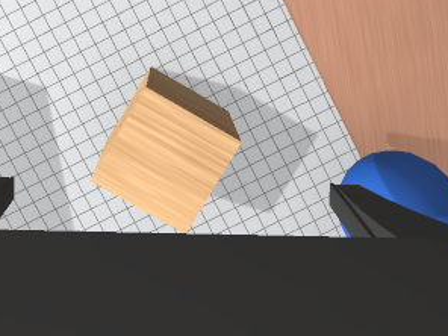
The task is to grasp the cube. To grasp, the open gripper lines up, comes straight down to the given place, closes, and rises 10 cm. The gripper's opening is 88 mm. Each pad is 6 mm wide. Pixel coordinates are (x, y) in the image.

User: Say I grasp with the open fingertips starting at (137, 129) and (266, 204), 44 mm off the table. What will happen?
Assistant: A finger hits the cube on the way in.
